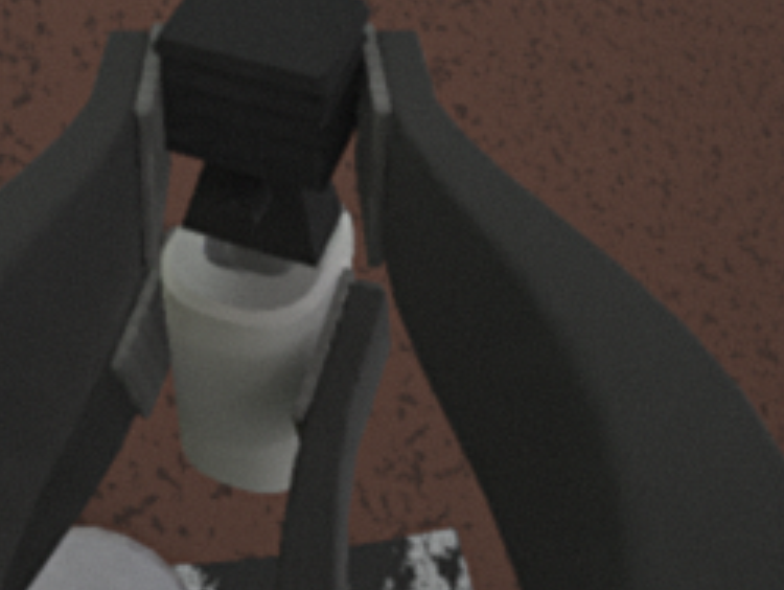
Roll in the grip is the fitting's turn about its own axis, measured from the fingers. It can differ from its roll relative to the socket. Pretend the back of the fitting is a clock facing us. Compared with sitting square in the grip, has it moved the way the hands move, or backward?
It has moved the way the hands move, 21°.
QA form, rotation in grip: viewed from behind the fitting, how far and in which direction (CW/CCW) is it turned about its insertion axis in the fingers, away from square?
21° CW
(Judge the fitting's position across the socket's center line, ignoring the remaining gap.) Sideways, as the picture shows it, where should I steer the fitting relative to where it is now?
Further left
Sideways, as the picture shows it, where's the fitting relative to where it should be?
Too far right
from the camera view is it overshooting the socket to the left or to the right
to the right
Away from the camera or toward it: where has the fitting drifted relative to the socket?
Toward it
